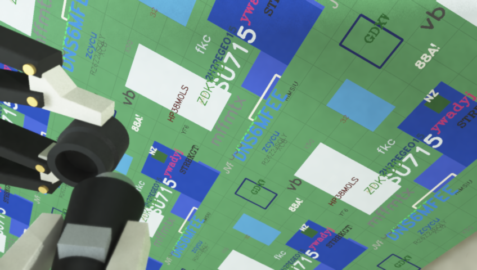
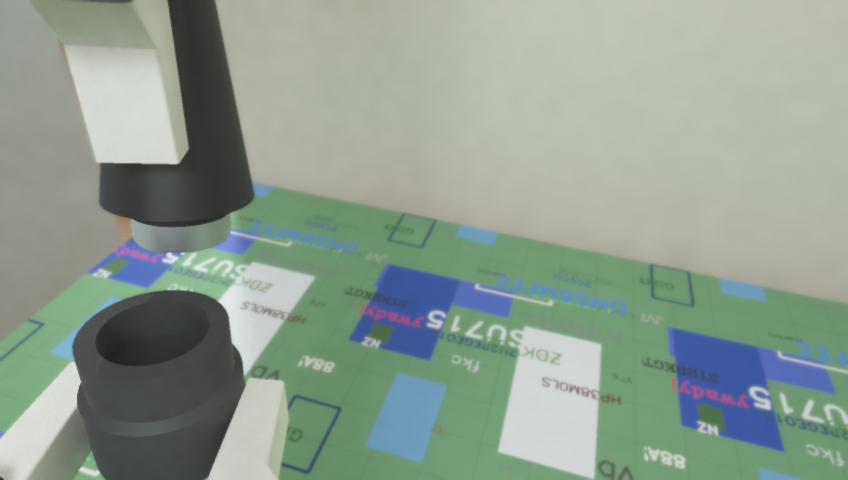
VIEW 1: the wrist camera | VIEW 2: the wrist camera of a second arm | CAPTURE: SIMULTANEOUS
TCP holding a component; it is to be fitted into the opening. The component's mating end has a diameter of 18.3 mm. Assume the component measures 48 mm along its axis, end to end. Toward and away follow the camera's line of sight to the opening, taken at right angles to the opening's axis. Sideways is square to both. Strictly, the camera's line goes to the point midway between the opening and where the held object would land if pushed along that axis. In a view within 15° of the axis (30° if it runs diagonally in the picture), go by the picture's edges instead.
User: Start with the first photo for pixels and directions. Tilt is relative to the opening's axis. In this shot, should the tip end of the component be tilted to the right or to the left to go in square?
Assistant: It should be tilted to the right.
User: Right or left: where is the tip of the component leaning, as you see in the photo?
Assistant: left
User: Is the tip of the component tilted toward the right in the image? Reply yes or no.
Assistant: no
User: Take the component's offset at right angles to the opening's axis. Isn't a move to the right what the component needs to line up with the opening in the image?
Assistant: No
